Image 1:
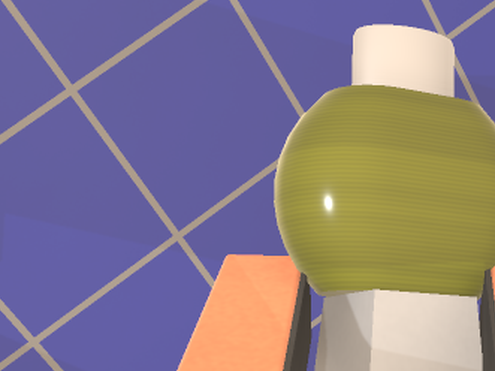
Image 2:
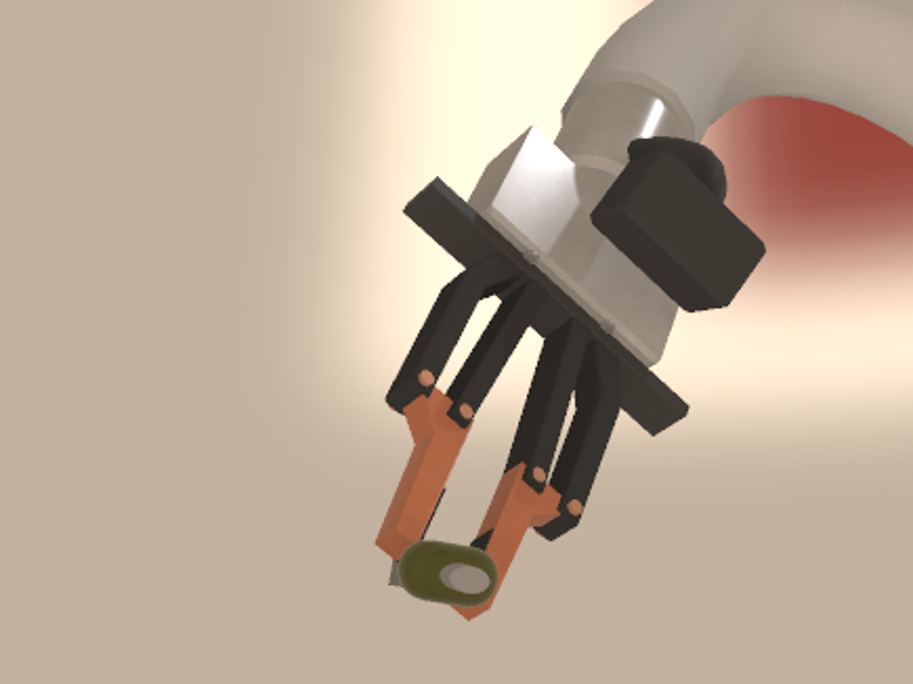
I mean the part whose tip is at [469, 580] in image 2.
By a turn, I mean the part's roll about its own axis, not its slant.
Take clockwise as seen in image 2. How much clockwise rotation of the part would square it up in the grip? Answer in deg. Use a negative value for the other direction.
29

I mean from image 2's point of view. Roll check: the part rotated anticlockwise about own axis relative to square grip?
yes

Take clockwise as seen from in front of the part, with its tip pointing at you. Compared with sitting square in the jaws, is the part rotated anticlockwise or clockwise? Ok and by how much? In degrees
anticlockwise, 29°
